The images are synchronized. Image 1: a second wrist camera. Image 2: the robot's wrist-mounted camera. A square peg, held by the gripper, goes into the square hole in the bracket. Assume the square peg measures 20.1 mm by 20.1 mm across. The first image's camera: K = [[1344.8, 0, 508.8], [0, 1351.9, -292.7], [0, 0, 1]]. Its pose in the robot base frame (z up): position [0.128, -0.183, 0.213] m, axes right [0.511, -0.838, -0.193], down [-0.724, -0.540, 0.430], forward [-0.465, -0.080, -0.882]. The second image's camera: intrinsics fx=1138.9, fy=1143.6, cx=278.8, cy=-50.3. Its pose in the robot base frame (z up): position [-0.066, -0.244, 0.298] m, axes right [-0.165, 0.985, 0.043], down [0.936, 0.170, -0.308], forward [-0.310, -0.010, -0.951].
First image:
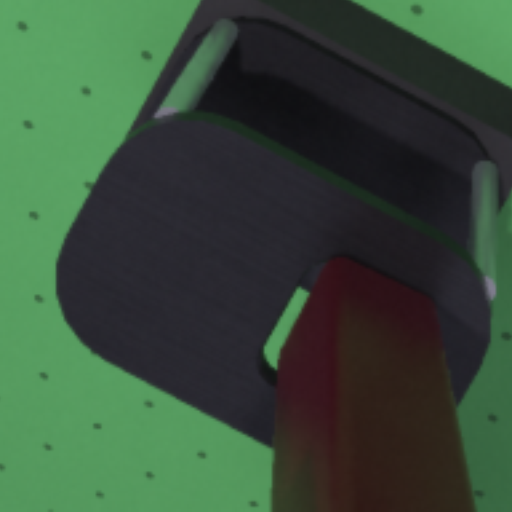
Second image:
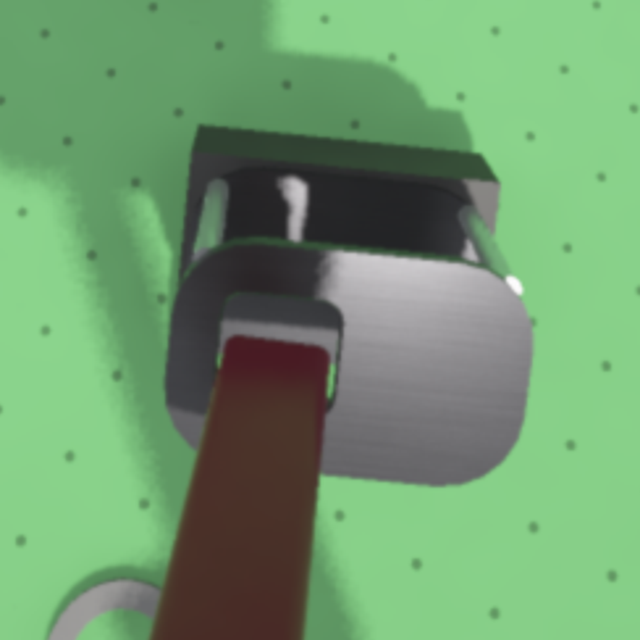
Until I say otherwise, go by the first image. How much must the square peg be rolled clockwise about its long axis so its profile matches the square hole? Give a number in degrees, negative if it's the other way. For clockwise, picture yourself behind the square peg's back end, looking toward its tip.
+1

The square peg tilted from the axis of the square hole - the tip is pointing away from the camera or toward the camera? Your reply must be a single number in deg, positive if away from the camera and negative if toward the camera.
+6

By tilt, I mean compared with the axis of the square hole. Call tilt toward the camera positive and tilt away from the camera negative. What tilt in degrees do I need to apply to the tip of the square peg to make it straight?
+6°

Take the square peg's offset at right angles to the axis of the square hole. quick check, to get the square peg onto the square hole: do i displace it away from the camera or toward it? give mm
away from the camera, 4.3 mm

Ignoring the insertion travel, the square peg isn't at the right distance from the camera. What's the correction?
Move it farther from the camera.

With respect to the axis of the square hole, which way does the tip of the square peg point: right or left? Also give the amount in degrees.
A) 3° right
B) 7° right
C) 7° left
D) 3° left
C

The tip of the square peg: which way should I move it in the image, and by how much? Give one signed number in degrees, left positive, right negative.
-7°

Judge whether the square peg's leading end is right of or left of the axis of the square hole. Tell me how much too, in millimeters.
1.7 mm right

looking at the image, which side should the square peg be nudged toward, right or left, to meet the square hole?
left
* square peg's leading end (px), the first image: (357, 335)
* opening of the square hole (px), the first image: (344, 345)
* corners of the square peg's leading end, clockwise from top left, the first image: (331, 251), (442, 303), (383, 418), (271, 366)
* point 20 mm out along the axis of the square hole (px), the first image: (328, 422)
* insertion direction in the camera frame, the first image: [0.00, -0.09, 1.00]
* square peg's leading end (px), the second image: (274, 387)
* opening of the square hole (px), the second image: (278, 355)
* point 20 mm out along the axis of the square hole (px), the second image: (278, 407)
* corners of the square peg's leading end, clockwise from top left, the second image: (224, 332), (332, 346), (322, 441), (217, 427)
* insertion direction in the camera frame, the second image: [0.00, -0.09, 1.00]
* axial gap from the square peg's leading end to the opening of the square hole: 3.5 mm
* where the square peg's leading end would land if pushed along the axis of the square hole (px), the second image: (274, 378)
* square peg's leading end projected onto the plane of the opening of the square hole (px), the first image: (360, 323)

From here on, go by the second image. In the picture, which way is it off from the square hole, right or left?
left

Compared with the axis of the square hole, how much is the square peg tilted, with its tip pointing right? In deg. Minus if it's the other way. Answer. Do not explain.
+6

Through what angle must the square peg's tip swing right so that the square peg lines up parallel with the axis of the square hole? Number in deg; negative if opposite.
-6
